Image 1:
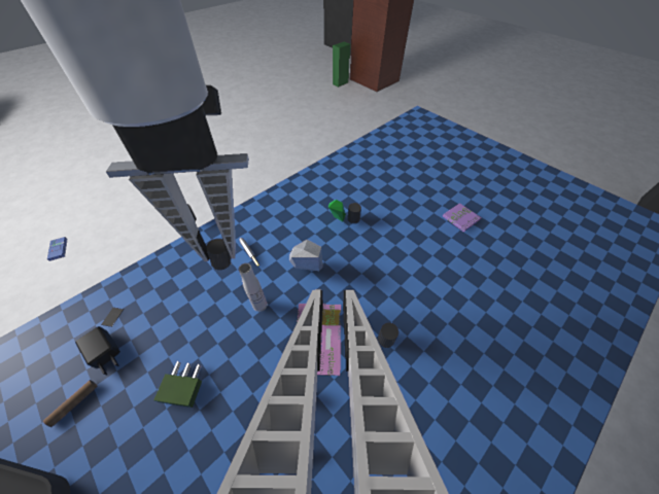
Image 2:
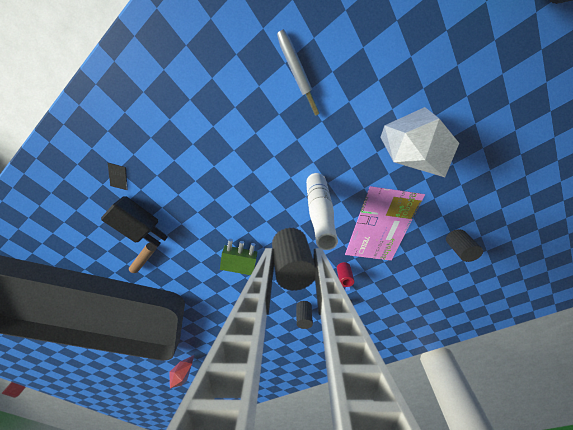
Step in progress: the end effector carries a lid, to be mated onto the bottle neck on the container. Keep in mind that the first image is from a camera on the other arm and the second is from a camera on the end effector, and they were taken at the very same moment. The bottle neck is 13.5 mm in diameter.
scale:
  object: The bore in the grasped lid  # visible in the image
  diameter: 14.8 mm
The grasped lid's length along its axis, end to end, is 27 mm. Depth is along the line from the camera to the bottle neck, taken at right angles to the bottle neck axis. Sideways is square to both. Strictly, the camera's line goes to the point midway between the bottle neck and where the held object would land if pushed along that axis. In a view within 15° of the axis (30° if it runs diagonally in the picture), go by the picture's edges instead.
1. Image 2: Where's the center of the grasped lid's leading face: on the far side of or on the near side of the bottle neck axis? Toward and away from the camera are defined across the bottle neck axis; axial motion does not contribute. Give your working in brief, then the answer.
Image 2: leading end at (289, 241), bottle neck at (327, 242)
Image 1: leading end at (221, 262), bottle neck at (244, 268)
Let g be the gap along the axis, d the offset away from image 2's camera, and s the offset to the right in image 2
s ≈ -22.5 mm
In image 2 it looks -3.7 mm out along the axis: 0.64 g + 0.76 d + 0.09 s = -3.7
In image 1 it looks 15.0 mm out along the axis: 0.59 g - 0.78 d - 0.21 s = 15.0
Solving: g = 6.9 mm, d = -8.0 mm
=> Near side

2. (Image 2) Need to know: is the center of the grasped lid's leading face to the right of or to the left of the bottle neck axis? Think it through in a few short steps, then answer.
Leading end at (289, 241), bottle neck at (327, 242)
Gap along the axis ≈ 6.8 mm
Pushed straight on, it lands at (289, 234)
Its miss has a component of 36.8 px left
Scale that way ≈ 1.64 px/mm
Offset = 36.8 / 1.64 = 22.4 mm
=> Left

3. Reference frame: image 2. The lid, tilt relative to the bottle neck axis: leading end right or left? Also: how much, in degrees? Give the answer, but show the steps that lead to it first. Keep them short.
Leading end at (289, 241)
20 mm back along its center line: (294, 266)
If it were straight, that would be at (288, 266)
The difference has a component of 5.9 px right
At about 1.95 px/mm, that's 5.9 / 1.95 = 3.0 mm
Its tail end leans asin(3.0 / 20) = 9° that way, so its leading end points left
=> Left, 9°
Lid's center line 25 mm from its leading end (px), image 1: (217, 247)
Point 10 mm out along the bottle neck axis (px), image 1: (242, 262)
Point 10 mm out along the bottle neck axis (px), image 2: (329, 253)
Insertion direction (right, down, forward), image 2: [0.01, -0.54, 0.84]
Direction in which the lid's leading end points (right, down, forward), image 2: [-0.14, -0.52, 0.84]
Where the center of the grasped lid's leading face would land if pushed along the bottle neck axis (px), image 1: (222, 265)

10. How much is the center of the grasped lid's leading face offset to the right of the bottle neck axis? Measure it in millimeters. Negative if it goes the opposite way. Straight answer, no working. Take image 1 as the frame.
-18.9
